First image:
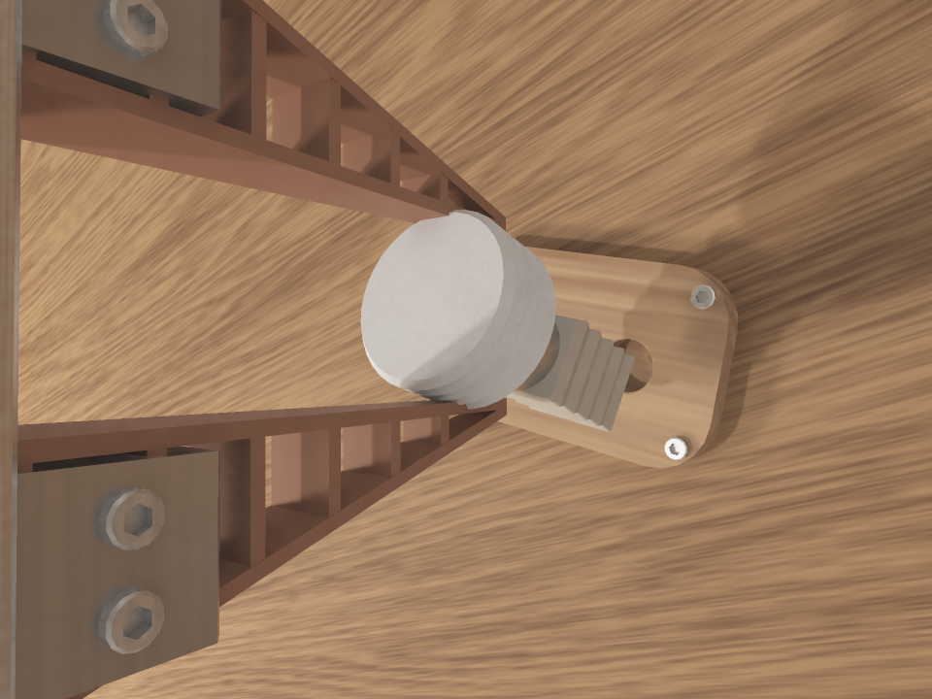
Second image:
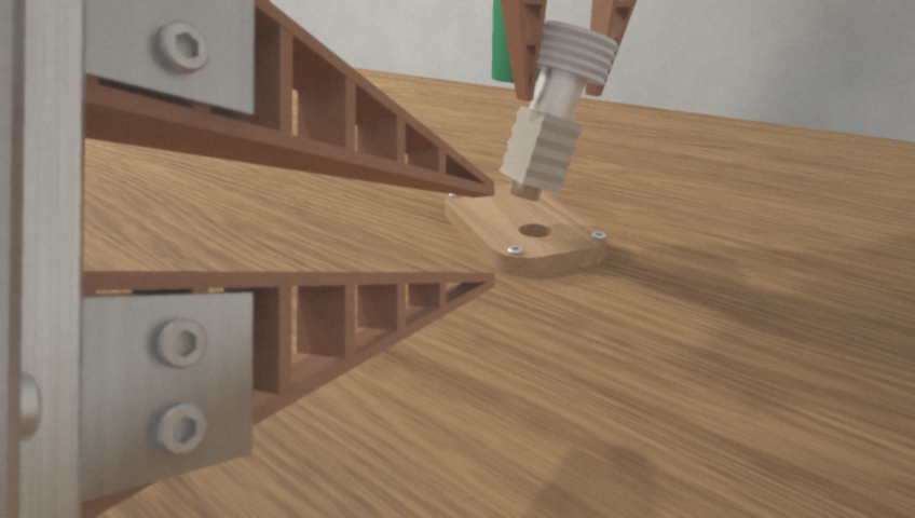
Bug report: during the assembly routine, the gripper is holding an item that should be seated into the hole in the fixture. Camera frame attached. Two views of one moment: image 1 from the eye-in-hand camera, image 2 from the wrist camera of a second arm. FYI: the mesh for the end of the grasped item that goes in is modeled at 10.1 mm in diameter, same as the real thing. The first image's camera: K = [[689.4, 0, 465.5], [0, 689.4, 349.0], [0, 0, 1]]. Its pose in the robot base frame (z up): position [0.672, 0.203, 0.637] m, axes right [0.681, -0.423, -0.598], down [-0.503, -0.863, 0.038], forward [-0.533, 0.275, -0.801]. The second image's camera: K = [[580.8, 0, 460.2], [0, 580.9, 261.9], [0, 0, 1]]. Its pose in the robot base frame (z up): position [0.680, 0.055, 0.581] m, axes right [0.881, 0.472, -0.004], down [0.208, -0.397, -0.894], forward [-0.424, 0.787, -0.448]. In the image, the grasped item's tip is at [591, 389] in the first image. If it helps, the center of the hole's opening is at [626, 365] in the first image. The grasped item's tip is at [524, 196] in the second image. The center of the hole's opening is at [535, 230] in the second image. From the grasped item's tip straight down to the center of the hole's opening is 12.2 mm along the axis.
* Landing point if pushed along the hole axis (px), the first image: [618, 385]
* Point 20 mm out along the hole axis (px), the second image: [538, 173]
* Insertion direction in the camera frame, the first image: [0.60, -0.04, 0.80]
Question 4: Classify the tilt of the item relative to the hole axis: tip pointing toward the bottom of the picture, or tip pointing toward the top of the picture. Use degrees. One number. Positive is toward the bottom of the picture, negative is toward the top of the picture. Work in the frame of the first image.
19.0
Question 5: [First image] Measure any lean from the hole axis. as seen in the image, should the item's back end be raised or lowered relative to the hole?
it should be lowered.
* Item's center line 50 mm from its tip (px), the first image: [438, 300]
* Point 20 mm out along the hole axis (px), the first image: [581, 371]
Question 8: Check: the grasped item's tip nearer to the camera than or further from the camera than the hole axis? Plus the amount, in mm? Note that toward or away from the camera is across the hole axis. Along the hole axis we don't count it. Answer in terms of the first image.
Further, 3 mm
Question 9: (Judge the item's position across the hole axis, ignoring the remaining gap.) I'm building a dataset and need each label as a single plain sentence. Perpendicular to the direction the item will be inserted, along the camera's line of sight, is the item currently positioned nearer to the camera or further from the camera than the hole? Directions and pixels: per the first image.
It is positioned further from the camera.
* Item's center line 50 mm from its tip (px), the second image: [574, 40]
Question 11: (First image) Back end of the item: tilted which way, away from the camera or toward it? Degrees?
Toward the camera, 3.8°
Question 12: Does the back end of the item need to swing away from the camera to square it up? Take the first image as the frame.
Yes
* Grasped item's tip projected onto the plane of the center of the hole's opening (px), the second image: [522, 230]
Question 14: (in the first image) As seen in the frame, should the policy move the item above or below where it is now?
Above
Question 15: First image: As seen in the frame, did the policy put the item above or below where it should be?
Below
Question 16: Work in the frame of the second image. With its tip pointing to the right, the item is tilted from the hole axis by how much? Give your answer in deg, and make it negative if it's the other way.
-15.1
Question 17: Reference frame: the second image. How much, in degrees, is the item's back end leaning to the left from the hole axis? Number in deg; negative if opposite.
-15.1
